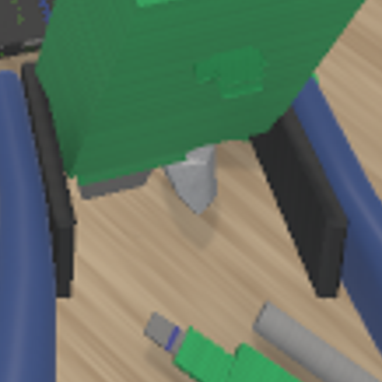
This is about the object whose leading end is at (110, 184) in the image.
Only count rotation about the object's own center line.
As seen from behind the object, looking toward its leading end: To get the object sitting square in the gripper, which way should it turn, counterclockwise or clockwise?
Clockwise
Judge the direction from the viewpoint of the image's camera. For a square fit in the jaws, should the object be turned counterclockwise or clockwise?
Clockwise
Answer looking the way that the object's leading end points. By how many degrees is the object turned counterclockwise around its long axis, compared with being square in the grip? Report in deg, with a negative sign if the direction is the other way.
13
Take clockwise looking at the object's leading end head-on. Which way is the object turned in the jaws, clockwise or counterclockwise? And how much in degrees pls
13° clockwise
